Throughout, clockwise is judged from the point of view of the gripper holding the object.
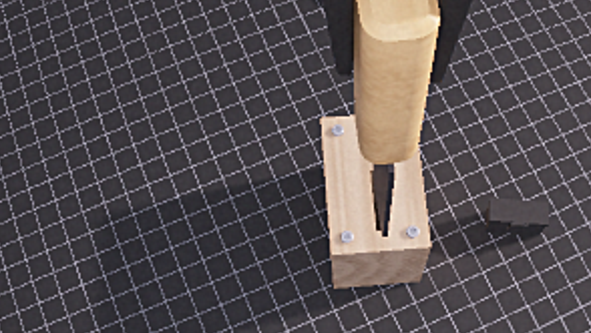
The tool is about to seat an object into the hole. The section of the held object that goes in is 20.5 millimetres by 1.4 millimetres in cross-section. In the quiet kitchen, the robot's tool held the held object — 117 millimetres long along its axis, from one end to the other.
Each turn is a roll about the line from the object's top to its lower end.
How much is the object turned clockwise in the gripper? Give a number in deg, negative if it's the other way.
-13
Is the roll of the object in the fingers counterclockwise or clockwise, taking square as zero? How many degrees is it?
Counterclockwise, 13°
